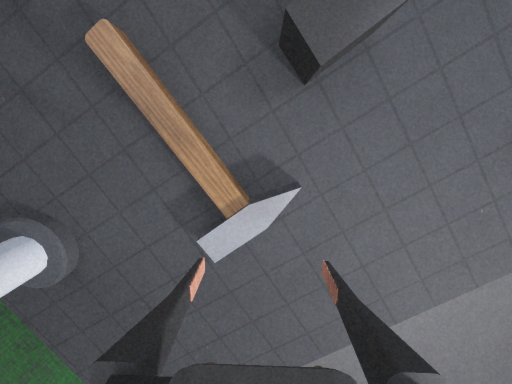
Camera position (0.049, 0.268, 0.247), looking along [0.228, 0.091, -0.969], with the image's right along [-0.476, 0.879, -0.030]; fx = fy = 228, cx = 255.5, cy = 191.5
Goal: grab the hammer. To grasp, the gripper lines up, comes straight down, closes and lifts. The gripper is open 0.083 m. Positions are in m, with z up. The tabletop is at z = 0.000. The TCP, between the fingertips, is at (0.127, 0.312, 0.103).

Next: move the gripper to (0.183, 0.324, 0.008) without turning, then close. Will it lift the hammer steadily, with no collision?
No

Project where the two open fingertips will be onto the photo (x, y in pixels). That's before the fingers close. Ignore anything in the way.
(214, 261) and (285, 262)

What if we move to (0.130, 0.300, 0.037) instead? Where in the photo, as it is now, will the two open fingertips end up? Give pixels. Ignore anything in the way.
(209, 225) and (293, 226)

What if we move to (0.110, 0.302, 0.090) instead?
(207, 230) and (319, 233)
